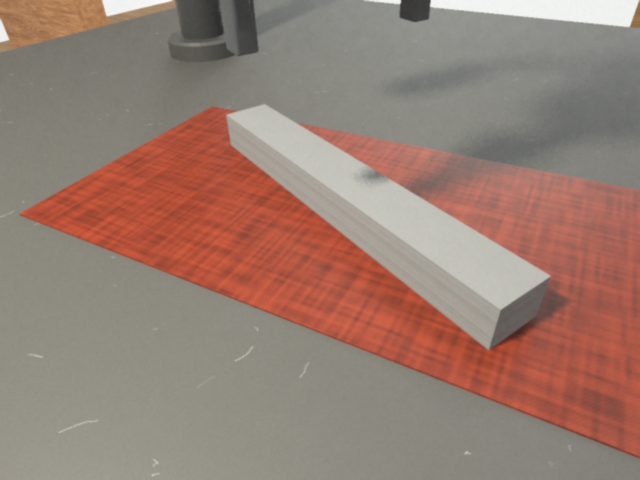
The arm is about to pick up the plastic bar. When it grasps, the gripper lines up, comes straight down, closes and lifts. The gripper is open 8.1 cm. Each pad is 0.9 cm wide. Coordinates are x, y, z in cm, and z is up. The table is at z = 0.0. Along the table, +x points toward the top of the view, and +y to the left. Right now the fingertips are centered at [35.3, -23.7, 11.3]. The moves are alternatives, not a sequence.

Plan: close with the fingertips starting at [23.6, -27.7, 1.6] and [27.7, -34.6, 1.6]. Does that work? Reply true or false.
false

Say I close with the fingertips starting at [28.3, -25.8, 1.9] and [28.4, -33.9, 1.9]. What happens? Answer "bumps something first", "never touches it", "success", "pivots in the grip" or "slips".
pivots in the grip

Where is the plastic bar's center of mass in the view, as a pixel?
[344, 191]

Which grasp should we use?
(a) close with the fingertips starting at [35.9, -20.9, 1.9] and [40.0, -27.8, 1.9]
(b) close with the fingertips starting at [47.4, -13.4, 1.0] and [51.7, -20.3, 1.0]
(a)

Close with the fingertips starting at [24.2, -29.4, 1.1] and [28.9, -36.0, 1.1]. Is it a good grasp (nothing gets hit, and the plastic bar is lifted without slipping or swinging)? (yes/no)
no

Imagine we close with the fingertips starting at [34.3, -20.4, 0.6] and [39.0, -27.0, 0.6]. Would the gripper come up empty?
No.

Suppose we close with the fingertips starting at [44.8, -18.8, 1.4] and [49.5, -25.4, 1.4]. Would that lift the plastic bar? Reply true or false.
false

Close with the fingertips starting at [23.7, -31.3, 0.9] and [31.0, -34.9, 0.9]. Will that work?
No.

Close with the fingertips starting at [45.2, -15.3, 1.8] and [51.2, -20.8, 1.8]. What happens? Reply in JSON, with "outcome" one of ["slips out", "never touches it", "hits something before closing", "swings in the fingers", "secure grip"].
{"outcome": "swings in the fingers"}

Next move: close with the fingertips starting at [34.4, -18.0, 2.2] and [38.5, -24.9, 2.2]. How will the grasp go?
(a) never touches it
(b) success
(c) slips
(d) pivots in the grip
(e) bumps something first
e
